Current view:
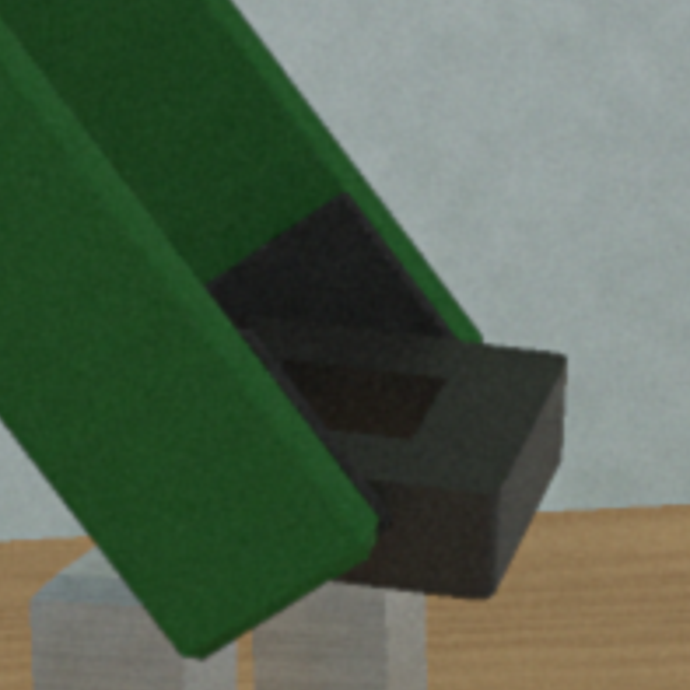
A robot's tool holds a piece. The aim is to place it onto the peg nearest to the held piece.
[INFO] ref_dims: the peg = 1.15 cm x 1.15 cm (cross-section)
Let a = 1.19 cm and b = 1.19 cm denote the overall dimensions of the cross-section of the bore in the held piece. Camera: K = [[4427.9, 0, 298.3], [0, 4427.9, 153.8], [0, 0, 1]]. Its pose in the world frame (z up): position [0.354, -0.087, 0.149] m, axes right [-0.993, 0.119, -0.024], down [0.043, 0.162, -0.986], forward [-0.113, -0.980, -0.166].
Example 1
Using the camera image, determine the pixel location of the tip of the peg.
[132, 562]
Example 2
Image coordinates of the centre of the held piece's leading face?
[343, 503]
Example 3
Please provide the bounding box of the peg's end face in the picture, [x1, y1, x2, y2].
[56, 545, 206, 581]
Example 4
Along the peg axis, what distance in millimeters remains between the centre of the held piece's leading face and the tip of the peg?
5.1 mm
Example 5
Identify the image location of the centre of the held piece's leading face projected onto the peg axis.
[130, 493]
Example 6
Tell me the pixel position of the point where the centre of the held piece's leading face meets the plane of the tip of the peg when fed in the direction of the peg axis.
[345, 574]
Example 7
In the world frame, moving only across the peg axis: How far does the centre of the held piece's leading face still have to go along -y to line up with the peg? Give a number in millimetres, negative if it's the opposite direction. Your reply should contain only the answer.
+6.4
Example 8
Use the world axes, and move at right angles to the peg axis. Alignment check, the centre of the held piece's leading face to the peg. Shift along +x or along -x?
+x
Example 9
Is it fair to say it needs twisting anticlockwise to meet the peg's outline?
No
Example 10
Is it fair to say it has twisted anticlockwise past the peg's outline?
Yes
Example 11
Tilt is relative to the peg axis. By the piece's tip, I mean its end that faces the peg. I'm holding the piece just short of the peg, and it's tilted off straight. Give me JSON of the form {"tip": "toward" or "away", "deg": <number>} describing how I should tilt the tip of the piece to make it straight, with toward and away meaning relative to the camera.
{"tip": "toward", "deg": 10}
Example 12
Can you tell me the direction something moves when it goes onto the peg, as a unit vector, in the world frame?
[0.00, 0.00, -1.00]
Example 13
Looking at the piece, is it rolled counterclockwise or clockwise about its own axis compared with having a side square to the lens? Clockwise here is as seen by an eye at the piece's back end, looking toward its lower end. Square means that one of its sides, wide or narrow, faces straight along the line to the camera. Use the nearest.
Clockwise
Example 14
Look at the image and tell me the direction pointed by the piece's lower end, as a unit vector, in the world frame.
[0.04, -0.17, -0.98]
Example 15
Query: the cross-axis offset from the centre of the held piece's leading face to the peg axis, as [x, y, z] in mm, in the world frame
[14.6, -6.4, 0.0]
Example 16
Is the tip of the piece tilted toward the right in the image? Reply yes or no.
no
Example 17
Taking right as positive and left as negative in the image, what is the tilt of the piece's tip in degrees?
-3°
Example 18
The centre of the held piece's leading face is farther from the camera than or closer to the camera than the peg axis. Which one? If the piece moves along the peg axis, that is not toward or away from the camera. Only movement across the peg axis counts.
Closer
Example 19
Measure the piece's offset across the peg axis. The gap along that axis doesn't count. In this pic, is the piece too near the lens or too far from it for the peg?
Too near
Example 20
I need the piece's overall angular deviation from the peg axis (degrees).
10
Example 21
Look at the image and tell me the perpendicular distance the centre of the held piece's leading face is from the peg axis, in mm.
15.9
